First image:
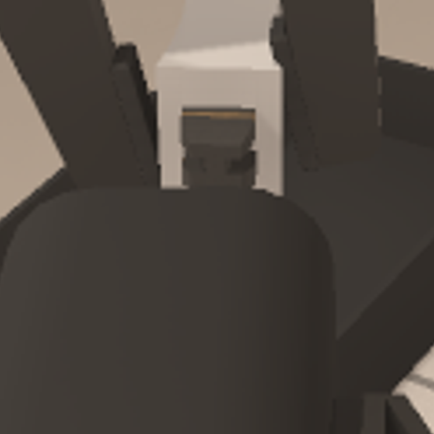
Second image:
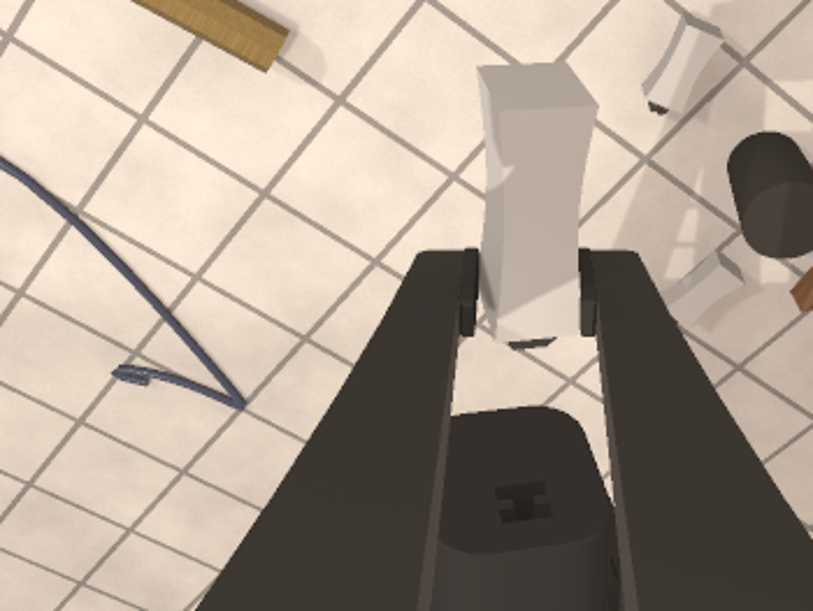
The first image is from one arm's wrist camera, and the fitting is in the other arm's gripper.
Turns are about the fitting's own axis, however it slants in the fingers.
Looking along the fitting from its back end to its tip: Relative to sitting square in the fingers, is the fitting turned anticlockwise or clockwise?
Anticlockwise
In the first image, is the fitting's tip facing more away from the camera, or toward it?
Toward
